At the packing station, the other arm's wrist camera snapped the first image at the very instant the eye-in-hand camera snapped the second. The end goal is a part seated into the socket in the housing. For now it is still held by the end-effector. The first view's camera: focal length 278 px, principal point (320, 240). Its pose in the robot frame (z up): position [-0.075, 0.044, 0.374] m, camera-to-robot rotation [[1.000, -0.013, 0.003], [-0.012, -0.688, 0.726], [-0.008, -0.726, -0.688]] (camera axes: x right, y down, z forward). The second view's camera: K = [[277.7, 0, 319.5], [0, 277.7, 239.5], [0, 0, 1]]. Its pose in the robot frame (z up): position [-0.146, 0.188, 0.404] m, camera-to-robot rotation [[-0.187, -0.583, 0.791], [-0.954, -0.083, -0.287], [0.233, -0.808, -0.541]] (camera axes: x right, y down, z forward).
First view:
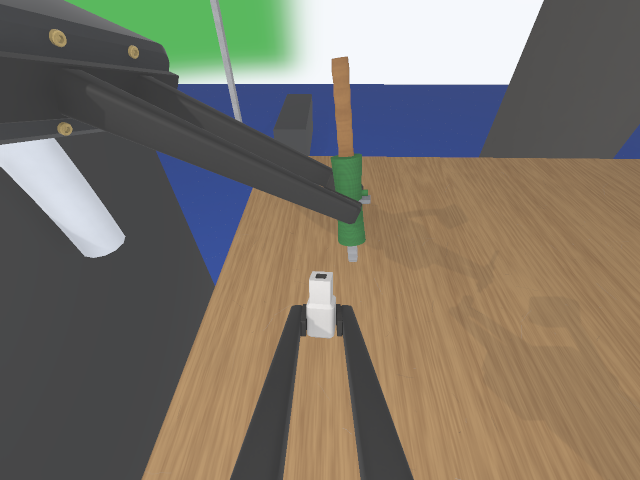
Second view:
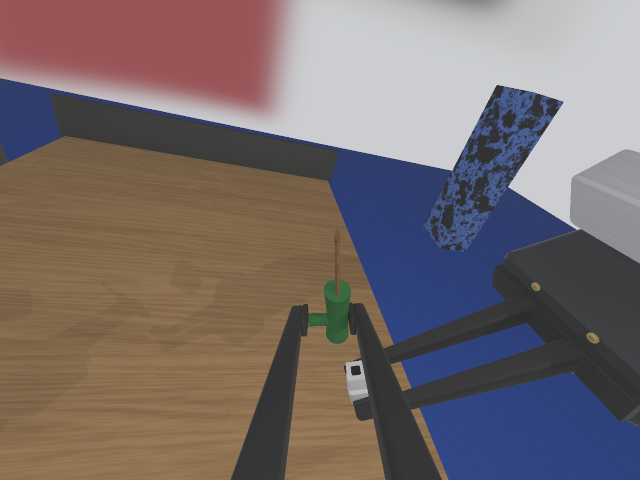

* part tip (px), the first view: (353, 260)
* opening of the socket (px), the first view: (321, 276)
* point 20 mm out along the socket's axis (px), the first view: (320, 233)
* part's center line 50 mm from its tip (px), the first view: (345, 148)
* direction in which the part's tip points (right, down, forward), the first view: [0.11, 0.89, 0.44]
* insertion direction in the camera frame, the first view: [0.01, 0.95, 0.31]
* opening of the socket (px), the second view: (355, 370)
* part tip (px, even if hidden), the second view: (337, 342)
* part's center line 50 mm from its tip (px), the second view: (337, 285)
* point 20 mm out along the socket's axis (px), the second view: (350, 350)
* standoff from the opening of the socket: 5 mm
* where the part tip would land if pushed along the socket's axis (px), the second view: (338, 347)
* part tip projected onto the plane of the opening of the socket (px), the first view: (352, 270)
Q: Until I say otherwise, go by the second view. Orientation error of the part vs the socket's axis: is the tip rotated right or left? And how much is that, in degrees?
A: left, 8°
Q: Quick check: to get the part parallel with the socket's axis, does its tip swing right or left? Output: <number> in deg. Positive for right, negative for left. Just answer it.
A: +8
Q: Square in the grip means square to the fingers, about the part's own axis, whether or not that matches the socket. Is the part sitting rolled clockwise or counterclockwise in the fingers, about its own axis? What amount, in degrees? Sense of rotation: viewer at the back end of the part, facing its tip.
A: Hard to tell from this view: probably between 14° clockwise and 16° counterclockwise. A closer look or another angle would help.
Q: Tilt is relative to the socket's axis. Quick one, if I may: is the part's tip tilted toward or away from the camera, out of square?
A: Away
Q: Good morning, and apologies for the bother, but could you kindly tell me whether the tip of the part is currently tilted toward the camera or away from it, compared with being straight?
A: Away
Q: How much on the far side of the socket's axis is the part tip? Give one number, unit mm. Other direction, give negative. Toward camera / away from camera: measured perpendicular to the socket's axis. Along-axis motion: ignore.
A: +15
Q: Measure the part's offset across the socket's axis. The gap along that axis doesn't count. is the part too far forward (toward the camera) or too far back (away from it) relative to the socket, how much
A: too far back, 15 mm
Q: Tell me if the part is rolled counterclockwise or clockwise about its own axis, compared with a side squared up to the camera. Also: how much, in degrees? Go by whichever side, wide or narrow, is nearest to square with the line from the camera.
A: Hard to tell from this view: probably between 6° clockwise and 24° counterclockwise. A closer look or another angle would help.
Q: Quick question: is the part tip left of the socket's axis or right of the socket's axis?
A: left
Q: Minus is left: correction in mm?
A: 6 mm
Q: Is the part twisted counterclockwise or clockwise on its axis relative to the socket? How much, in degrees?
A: Unclear from this view: somewhere between 14° clockwise and 15° counterclockwise. I'd look again from closer, or from another side.
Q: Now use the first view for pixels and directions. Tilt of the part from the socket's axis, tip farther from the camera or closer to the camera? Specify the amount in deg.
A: farther, 8°
